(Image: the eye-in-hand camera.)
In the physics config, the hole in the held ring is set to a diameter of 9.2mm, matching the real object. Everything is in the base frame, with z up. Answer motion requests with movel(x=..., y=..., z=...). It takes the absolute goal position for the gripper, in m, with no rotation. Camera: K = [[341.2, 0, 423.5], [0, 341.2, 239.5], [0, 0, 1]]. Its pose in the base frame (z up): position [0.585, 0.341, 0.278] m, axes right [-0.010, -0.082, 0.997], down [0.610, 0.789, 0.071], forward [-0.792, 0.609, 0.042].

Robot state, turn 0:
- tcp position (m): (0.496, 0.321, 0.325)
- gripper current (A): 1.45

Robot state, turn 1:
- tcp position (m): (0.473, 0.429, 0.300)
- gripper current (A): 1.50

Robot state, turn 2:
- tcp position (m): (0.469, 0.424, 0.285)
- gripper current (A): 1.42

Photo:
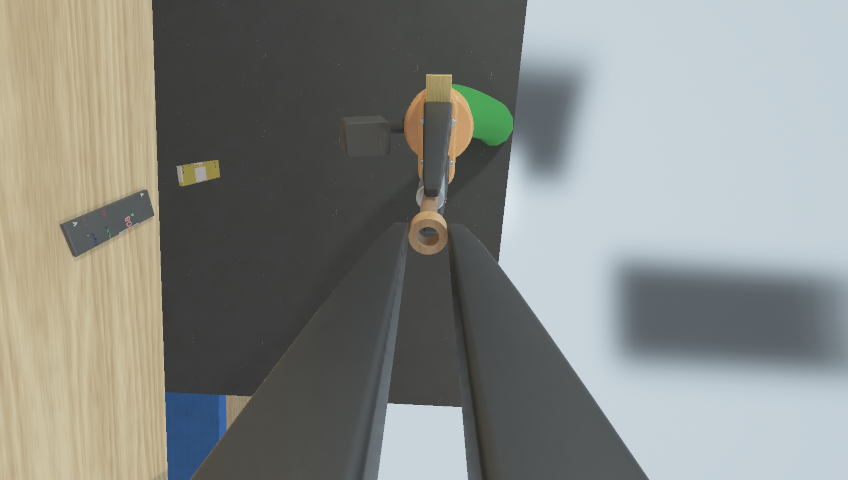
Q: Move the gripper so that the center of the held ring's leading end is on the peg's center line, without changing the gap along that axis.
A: movel(x=0.469, y=0.425, z=0.284)
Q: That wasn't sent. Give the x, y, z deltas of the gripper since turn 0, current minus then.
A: (-0.027, 0.103, -0.040)
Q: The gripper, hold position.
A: movel(x=0.469, y=0.424, z=0.285)
